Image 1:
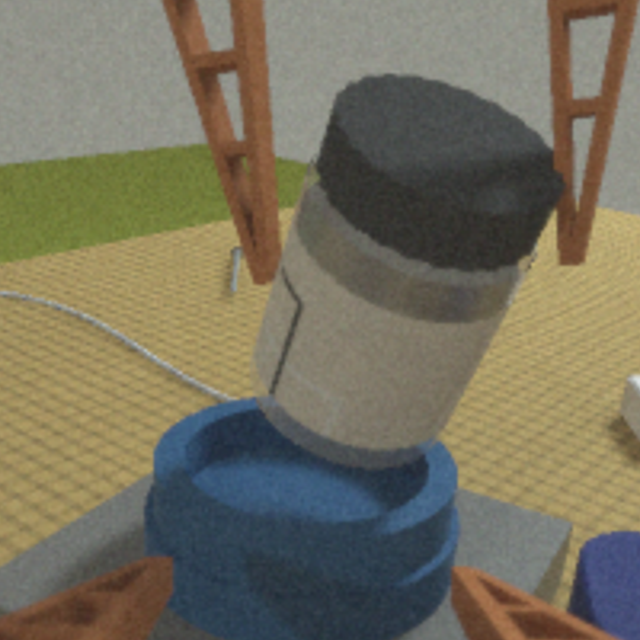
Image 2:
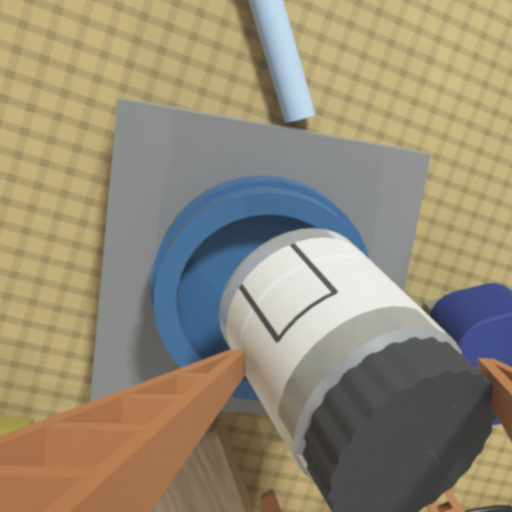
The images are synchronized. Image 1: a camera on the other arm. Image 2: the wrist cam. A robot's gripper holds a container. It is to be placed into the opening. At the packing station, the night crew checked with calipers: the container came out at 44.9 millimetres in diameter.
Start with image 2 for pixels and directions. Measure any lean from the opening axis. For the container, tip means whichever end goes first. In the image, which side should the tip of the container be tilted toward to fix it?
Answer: Right

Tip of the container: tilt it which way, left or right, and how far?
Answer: 13° to the right

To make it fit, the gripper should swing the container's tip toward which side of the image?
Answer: Right

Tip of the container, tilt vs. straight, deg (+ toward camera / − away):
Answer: 19°

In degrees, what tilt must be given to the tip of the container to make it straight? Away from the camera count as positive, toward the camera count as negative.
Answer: +19°

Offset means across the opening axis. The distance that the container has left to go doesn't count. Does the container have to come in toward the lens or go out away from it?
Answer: out

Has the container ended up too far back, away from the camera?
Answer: No

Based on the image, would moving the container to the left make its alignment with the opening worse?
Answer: No

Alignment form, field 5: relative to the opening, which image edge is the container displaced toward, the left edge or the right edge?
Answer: Right edge

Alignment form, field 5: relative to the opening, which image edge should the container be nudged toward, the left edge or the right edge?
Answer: Left edge
